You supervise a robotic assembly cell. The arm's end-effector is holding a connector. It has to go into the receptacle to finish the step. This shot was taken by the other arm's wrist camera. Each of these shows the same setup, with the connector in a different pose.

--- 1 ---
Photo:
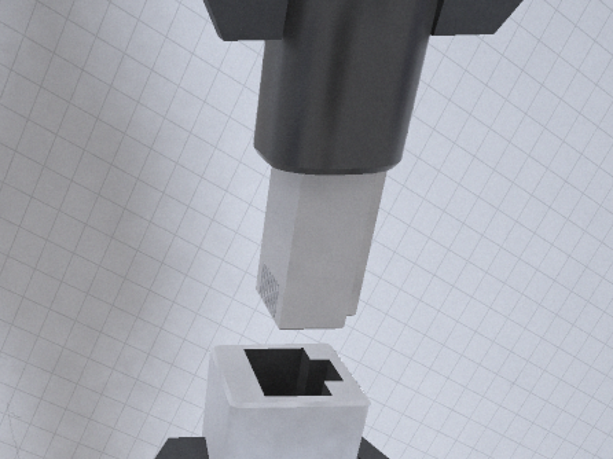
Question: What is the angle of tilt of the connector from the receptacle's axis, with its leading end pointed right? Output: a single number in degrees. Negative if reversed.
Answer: 0.0
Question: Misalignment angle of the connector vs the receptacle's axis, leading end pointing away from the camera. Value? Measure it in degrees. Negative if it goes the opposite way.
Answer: -0.1
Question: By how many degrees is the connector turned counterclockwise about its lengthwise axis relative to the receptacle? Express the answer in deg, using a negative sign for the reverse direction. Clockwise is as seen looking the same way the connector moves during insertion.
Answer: 0.0
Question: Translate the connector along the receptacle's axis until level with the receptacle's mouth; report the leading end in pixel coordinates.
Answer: [286, 371]
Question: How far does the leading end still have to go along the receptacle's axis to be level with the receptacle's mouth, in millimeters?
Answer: 7.4 mm

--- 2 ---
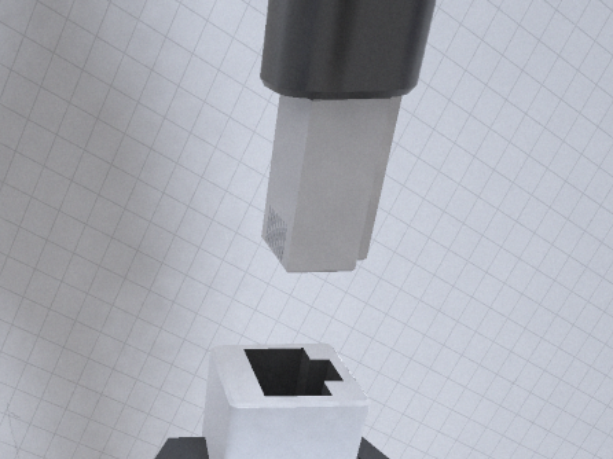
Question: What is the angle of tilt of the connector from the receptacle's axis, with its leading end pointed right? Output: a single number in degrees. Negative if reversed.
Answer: 0.0
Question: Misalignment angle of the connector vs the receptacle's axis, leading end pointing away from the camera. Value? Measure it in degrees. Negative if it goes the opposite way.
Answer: 0.0
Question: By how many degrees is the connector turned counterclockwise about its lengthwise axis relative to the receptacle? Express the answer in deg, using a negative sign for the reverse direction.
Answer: 0.0
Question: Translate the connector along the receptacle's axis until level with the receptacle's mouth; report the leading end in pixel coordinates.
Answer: [285, 370]
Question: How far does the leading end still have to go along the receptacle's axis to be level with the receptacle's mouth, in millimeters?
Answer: 13.2 mm

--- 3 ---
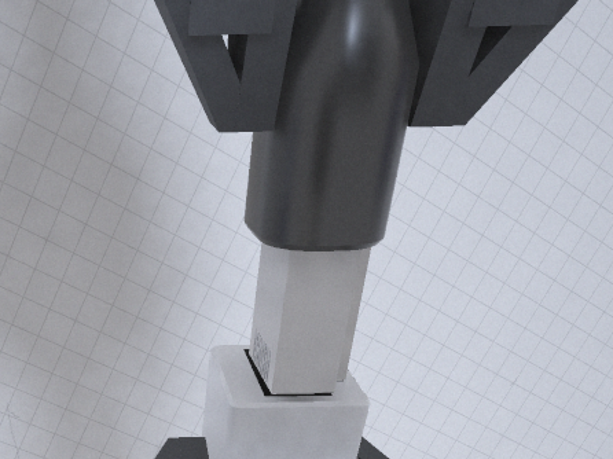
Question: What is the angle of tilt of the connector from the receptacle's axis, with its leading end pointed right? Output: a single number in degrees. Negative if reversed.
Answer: 1.1
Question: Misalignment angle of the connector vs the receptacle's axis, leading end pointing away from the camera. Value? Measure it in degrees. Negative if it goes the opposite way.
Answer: -3.7
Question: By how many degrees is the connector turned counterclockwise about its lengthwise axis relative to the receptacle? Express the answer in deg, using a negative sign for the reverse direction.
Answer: 0.0
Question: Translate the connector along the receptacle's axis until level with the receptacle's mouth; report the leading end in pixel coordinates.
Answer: [287, 377]
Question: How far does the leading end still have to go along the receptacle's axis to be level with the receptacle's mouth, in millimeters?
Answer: 0.5 mm

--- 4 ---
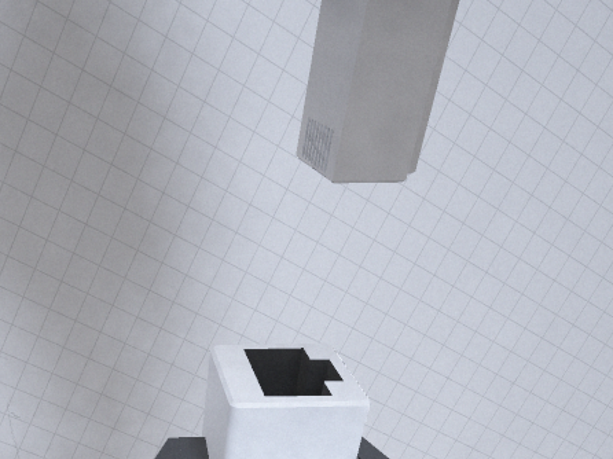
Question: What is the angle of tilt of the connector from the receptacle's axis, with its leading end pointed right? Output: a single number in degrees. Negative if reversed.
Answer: -1.0
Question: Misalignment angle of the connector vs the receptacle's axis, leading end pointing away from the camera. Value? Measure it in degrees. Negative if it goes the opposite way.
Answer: -0.4
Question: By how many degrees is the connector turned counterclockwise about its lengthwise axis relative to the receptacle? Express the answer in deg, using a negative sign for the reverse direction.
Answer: 1.7
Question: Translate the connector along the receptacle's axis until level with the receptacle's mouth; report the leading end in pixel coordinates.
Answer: [308, 374]
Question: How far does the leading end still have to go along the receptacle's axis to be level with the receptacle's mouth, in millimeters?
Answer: 21.4 mm

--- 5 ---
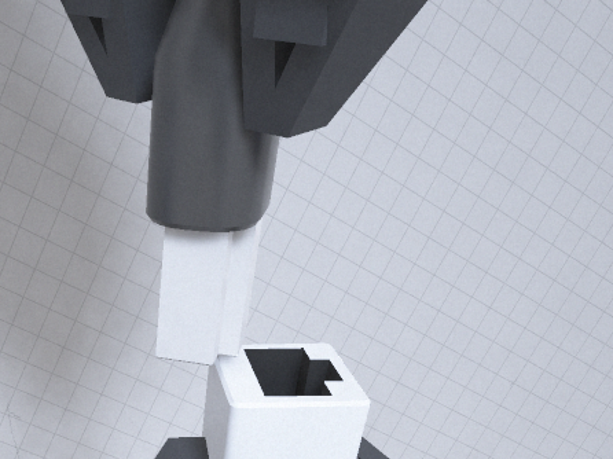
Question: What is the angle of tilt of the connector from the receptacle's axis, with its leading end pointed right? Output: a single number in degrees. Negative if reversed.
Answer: -1.1
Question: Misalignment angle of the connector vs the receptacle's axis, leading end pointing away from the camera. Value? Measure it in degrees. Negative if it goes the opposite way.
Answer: -0.7
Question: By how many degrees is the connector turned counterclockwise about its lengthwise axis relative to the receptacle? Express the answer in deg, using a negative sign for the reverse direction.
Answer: -20.2
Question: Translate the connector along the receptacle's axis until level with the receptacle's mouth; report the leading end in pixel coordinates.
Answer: [194, 352]
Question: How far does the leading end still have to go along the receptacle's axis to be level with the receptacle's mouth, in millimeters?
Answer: 1.1 mm

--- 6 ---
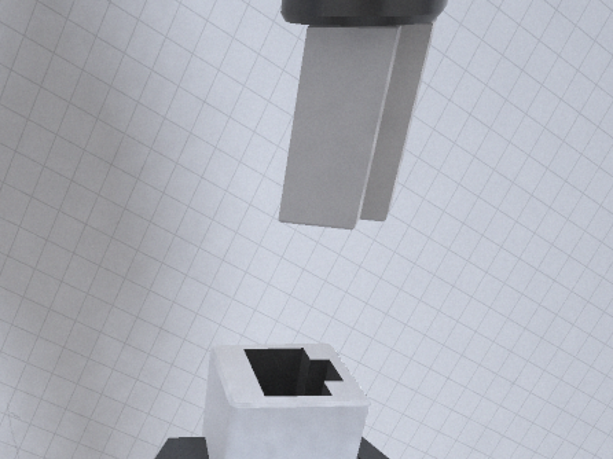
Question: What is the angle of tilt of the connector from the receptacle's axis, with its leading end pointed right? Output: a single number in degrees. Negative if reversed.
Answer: -0.6
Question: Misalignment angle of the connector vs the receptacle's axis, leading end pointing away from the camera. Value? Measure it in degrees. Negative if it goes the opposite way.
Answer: 1.7
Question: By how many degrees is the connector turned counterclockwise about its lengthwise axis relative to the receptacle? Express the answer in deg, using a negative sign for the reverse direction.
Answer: -24.8
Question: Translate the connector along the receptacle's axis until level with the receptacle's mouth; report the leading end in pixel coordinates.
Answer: [294, 387]
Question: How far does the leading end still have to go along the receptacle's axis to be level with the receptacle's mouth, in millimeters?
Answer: 18.7 mm

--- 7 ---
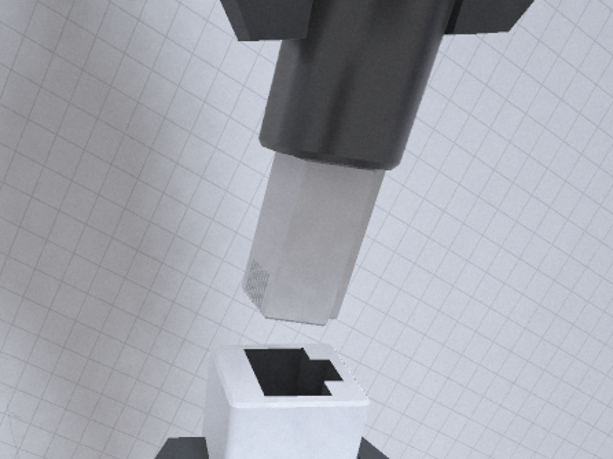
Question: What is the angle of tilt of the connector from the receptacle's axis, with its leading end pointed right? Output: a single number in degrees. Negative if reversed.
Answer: -7.1
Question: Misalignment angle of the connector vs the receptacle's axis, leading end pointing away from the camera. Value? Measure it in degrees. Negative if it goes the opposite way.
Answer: -7.7
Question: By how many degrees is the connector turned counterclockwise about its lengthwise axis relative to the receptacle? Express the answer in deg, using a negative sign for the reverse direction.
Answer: 0.0
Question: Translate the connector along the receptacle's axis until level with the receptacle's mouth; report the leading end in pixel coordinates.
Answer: [271, 368]
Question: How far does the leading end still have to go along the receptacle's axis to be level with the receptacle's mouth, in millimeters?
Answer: 7.3 mm

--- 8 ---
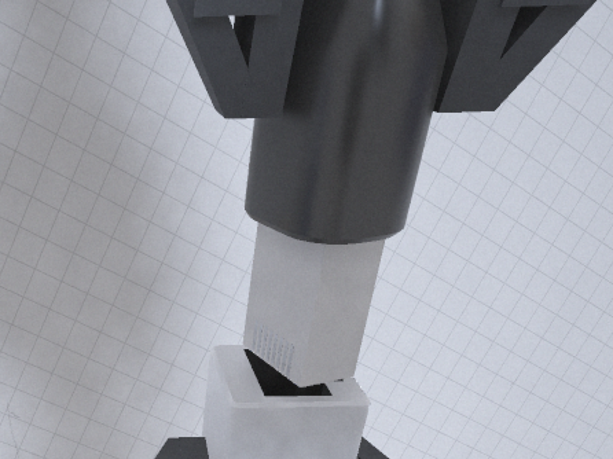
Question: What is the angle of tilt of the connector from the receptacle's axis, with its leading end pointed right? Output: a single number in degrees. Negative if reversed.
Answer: 0.0
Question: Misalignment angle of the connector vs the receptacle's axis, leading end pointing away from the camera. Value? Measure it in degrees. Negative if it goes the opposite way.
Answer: 0.0
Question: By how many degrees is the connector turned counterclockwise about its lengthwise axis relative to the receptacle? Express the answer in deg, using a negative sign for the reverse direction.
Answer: 19.5
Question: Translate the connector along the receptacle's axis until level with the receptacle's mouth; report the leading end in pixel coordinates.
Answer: [292, 377]
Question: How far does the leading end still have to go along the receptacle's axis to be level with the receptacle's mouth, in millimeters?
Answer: 1.9 mm
